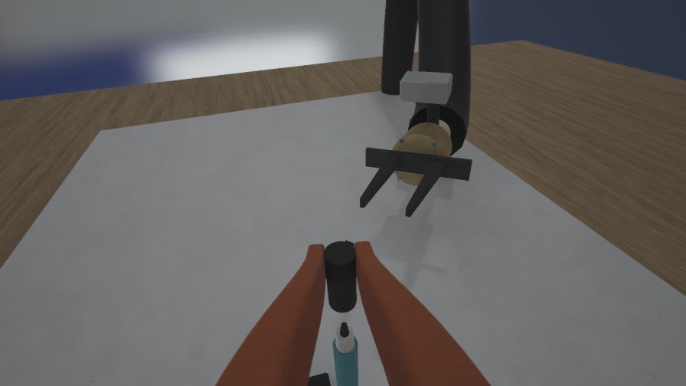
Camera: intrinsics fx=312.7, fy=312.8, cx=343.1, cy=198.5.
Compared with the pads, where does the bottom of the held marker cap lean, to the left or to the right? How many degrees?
0°
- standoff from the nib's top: 26.9 mm
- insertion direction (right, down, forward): [0.03, 0.79, 0.61]
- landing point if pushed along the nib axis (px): (344, 329)
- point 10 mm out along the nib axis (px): (343, 314)
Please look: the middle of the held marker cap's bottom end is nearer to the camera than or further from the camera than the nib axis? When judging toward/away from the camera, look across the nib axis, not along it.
nearer
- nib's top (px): (344, 324)
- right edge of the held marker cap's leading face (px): (356, 299)
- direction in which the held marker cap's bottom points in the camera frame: [0.03, 0.79, 0.61]
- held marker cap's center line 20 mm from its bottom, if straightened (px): (341, 275)
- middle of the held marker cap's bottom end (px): (342, 300)
